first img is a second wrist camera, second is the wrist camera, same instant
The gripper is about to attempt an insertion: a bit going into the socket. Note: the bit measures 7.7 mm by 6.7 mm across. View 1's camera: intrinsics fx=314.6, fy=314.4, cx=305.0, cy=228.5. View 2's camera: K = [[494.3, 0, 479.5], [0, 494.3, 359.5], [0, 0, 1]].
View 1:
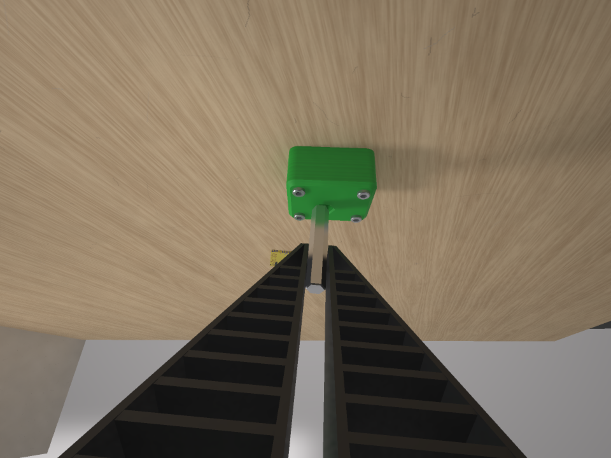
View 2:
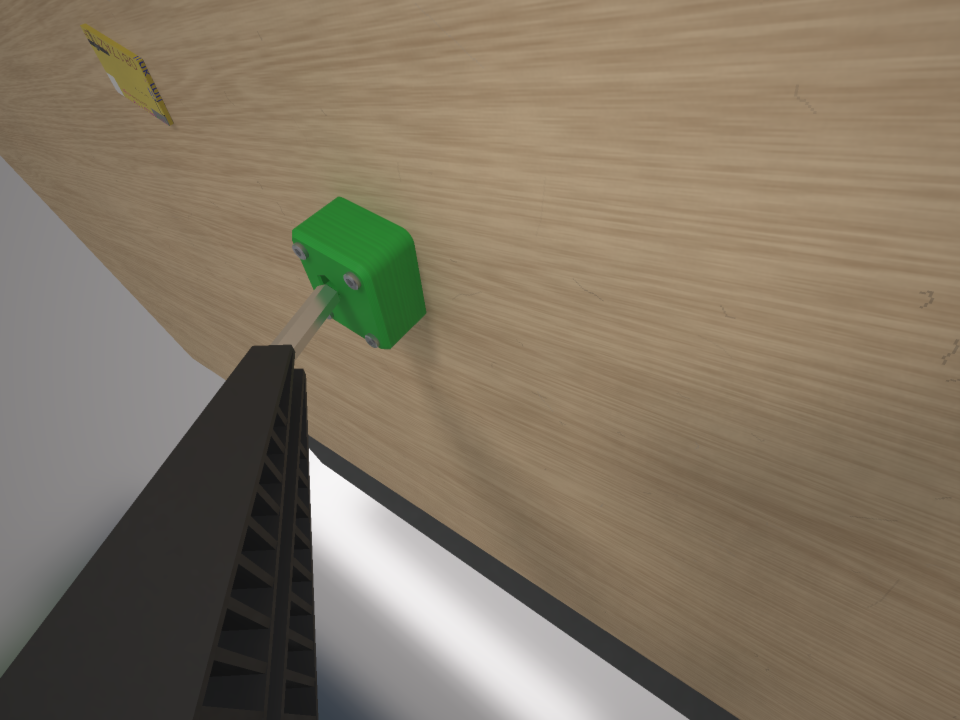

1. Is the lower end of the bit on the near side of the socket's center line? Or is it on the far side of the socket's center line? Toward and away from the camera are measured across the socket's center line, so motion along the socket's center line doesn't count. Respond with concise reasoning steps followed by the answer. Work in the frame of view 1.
View 1: tip at (320, 209), socket at (324, 209)
View 2: tip at (329, 292), socket at (328, 286)
Let g be the gap along the axis, d the offset away from view 1's camera, and s the offset to the right in view 1
s ≈ -1.8 mm
In view 1 it looks 0.2 mm out along the axis: 0.86 g + 0.51 d = 0.2
In view 2 it looks 1.5 mm across the axis (down is positive): -0.7 d + 0.71 s = 1.5
Solving: g = 2.6 mm, d = -4.0 mm
=> Near side

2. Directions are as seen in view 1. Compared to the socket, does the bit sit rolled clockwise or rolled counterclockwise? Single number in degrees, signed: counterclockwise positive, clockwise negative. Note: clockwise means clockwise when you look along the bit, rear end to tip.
-1

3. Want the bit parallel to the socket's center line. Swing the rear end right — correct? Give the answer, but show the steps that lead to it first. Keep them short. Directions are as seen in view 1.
Tip at (320, 209)
30 mm back along its center line: (317, 263)
If it were straight, that would be at (319, 272)
The difference has a component of 2.1 px left
At about 2.5 px/mm, that's 2.1 / 2.5 = 0.8 mm
Its rear end leans asin(0.8 / 30) = 2° that way, so its tip points right
=> Yes

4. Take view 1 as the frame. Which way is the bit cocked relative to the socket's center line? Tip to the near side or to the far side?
Far side
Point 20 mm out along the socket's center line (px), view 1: (323, 248)
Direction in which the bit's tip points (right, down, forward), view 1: [0.08, -0.73, 0.68]
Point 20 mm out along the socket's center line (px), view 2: (278, 327)
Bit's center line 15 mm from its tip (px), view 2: (302, 327)
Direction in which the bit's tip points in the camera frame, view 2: [0.35, -0.75, 0.56]
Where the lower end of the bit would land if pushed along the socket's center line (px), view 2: (335, 287)
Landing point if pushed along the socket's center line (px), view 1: (320, 205)

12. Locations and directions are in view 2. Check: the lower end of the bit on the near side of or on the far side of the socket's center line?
Near side

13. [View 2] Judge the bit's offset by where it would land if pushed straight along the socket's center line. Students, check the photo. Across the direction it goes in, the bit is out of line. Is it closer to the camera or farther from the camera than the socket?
Closer
